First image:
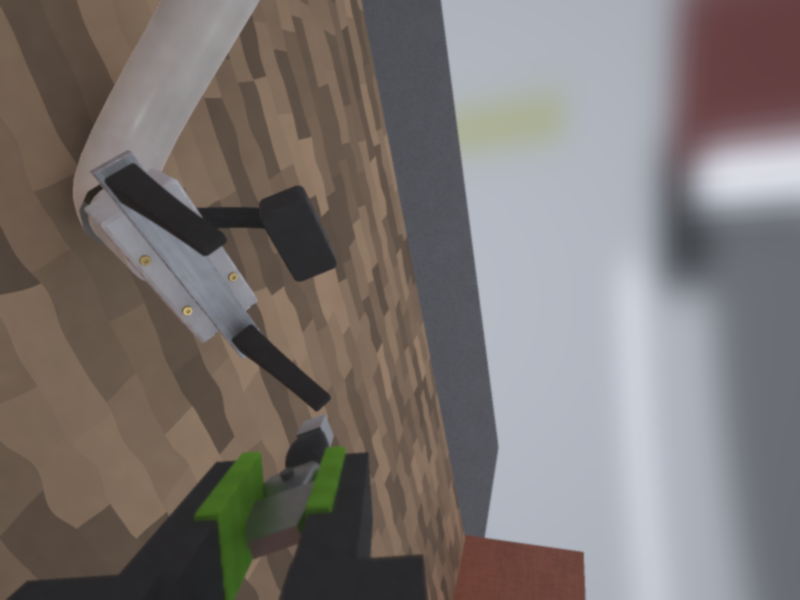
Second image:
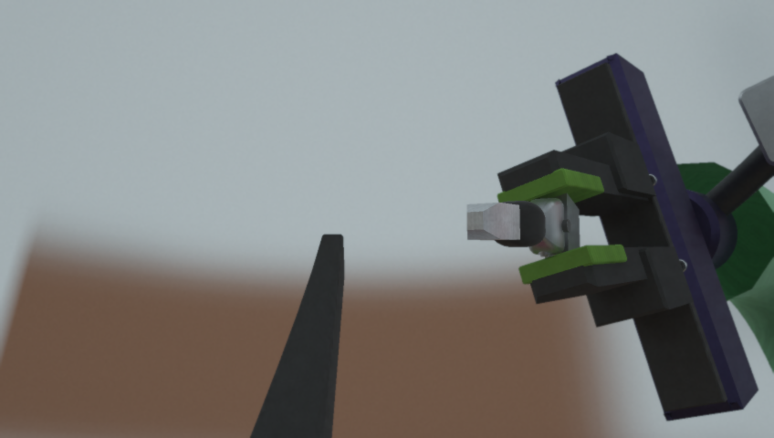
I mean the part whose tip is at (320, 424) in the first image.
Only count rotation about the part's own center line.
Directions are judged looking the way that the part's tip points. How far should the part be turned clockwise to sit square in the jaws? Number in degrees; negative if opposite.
16
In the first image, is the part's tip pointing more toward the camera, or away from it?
away
